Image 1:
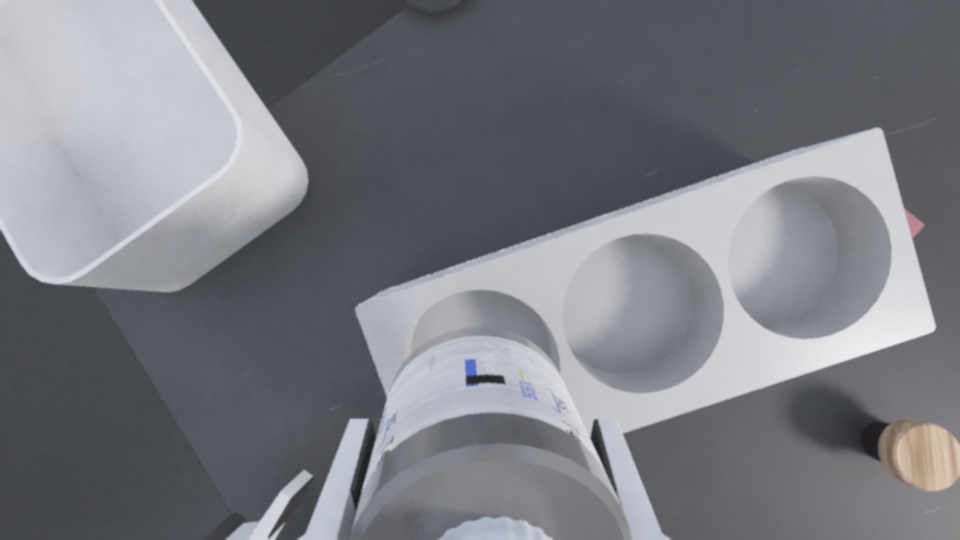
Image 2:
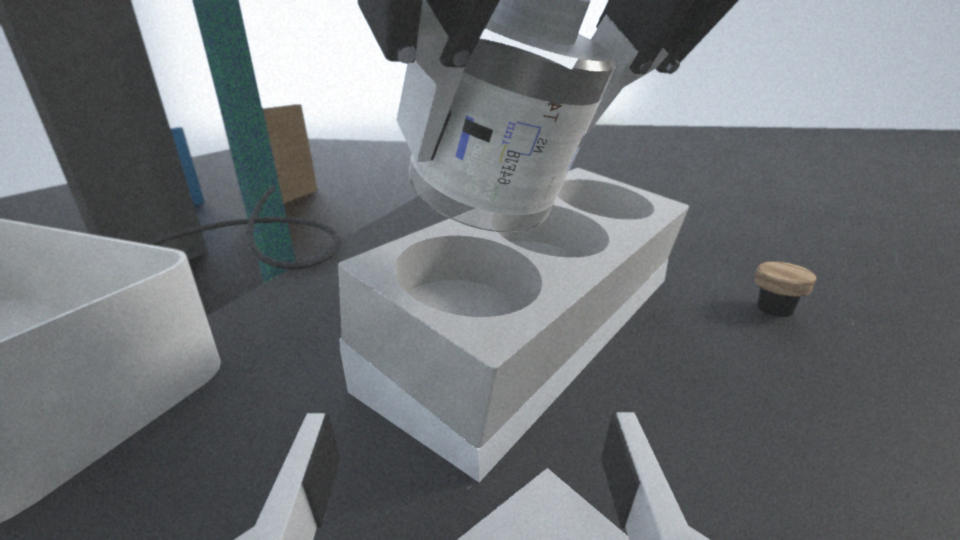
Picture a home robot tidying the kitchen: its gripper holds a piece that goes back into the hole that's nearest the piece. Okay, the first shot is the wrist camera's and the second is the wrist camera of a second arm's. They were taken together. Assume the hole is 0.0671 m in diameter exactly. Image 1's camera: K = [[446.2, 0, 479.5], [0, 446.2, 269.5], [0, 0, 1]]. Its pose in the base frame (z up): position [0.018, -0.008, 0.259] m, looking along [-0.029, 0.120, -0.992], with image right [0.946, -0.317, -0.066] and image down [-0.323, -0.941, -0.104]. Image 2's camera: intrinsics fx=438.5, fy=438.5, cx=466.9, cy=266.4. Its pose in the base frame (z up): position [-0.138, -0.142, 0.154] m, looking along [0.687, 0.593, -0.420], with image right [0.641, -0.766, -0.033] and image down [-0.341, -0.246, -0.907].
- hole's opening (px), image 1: (480,368)
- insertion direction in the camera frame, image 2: [-0.11, 0.84, 0.52]
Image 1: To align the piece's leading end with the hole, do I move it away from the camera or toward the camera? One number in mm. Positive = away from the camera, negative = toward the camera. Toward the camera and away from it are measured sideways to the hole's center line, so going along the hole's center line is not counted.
-1
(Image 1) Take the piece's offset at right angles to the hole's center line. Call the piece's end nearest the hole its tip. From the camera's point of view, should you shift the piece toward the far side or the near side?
The near side
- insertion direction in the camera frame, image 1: [0.00, -0.08, 1.00]
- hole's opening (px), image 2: (469,270)
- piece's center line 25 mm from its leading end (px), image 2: (497,133)
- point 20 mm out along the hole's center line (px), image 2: (474,231)
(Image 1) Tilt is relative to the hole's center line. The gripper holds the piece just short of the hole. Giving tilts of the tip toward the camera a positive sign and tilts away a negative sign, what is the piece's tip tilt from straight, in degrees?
+11°
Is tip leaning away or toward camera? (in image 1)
toward
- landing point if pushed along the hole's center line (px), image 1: (478,371)
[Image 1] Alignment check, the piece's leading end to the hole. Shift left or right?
right
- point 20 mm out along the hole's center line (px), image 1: (480,384)
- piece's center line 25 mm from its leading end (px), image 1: (481,457)
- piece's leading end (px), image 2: (479,190)
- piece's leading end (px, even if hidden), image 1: (477,406)
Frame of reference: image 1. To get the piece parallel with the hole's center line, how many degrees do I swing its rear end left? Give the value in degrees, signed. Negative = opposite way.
4
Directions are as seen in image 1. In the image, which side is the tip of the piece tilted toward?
Left
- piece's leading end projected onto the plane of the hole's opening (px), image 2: (468,272)
